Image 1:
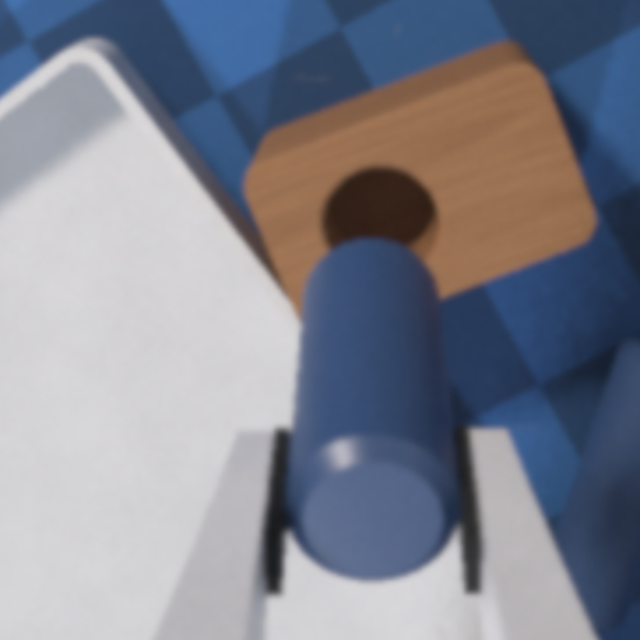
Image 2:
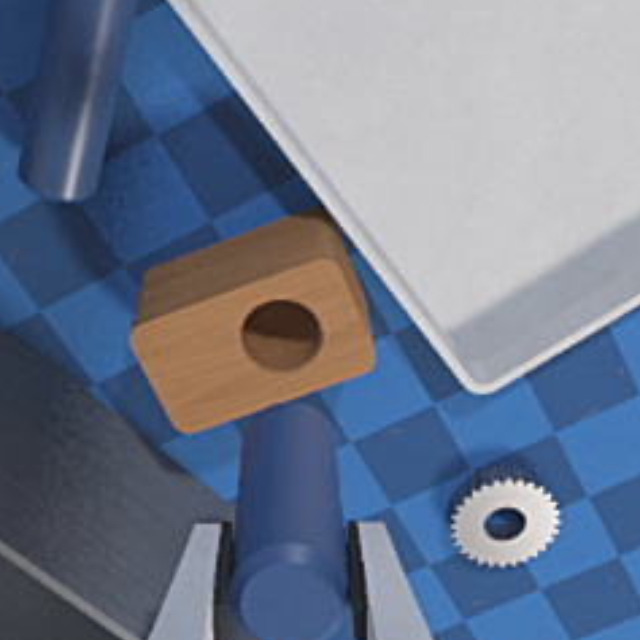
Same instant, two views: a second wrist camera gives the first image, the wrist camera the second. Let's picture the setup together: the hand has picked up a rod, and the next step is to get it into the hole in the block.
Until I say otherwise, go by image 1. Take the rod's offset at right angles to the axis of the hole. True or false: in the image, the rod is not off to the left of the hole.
False
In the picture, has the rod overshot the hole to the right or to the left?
It has overshot to the left.
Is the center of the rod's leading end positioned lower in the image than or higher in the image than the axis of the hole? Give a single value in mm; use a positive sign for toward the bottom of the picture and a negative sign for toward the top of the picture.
0.0
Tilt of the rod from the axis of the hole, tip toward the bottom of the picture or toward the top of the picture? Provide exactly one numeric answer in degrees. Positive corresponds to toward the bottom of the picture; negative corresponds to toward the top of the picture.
-9
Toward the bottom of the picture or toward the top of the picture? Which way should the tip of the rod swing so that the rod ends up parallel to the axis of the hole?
Down
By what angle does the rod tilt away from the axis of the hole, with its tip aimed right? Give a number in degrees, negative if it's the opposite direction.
-1
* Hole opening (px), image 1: (381, 224)
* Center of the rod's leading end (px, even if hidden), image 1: (371, 295)
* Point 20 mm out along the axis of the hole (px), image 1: (380, 254)
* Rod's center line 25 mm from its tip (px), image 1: (371, 381)
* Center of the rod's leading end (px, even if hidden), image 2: (288, 440)
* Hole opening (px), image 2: (280, 336)
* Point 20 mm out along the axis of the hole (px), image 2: (282, 381)
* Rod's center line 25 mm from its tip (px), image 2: (289, 502)
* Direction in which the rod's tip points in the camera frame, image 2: [-0.01, -0.32, 0.95]
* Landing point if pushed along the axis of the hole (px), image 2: (284, 336)
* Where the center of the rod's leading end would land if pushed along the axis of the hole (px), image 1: (375, 223)
